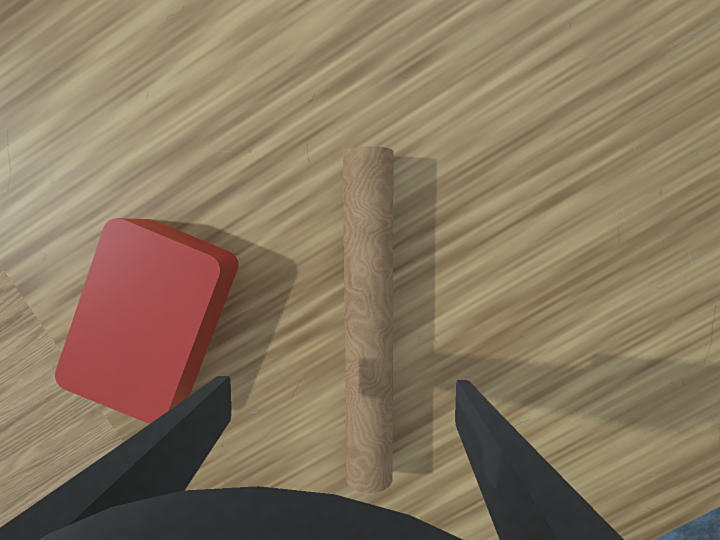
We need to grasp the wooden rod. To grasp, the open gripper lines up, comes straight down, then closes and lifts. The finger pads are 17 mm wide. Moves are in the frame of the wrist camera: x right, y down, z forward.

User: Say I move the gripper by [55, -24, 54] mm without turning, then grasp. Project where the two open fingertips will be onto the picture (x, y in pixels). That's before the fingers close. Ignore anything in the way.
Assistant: [373, 316] and [539, 318]

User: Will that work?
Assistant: No.

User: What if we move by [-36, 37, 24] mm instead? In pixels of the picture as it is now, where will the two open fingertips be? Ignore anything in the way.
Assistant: [166, 464] and [358, 469]

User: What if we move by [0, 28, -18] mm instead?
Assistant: [213, 500] and [468, 506]

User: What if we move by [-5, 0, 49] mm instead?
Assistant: [253, 365] and [421, 368]
